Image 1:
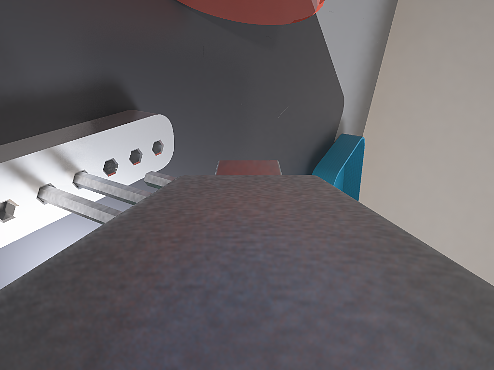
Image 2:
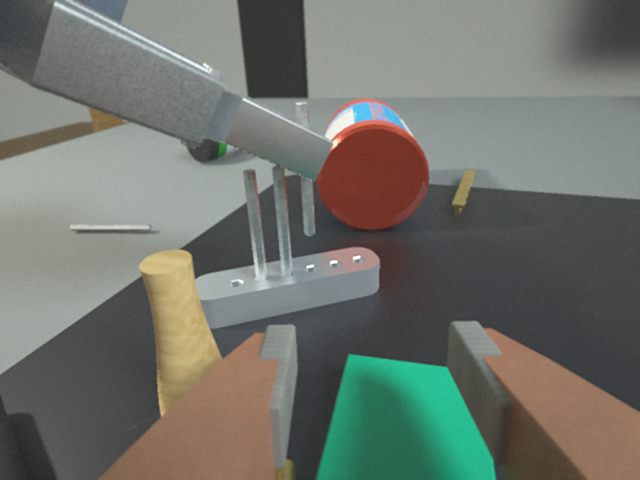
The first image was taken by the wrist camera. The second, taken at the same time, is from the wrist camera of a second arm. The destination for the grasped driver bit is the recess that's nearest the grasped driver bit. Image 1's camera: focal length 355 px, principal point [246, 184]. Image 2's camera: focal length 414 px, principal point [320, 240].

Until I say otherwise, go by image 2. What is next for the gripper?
It's lined up and straight, so guide it straight in.
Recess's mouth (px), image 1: [110, 167]
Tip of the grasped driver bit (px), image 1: [148, 178]
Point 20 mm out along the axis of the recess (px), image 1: [156, 180]
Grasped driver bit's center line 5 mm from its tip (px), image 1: [161, 181]
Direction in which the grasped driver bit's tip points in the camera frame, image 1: [-0.86, -0.22, 0.46]
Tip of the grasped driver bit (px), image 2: [309, 233]
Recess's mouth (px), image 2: [311, 268]
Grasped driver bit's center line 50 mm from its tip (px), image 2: [302, 110]
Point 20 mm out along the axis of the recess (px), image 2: [309, 227]
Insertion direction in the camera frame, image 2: [0.04, 0.90, 0.44]
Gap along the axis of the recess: 16.9 mm
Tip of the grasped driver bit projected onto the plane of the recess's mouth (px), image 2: [311, 268]
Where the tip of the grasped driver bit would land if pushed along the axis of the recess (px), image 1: [110, 167]
